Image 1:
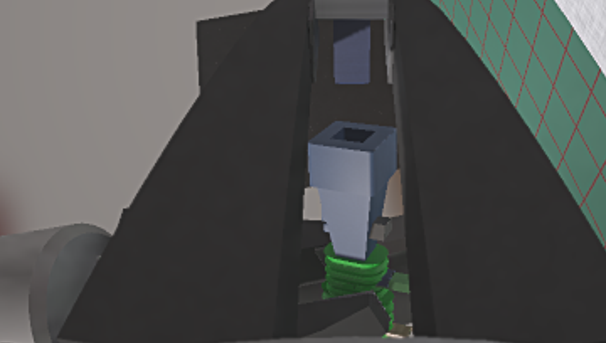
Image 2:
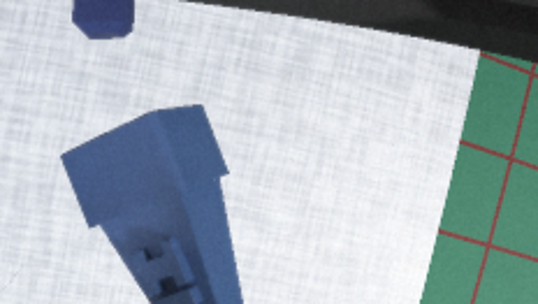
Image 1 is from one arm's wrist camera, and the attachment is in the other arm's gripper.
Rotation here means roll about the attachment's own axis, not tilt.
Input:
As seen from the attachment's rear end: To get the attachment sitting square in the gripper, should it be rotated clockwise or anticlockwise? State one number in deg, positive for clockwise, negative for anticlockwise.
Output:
23
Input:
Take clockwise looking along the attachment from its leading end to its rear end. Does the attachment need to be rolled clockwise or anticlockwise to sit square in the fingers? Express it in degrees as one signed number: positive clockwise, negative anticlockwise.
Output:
-23
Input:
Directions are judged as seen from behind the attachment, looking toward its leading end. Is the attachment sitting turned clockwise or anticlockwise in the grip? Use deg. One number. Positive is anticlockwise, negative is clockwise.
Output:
23
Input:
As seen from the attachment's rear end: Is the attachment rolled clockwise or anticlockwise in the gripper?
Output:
Anticlockwise
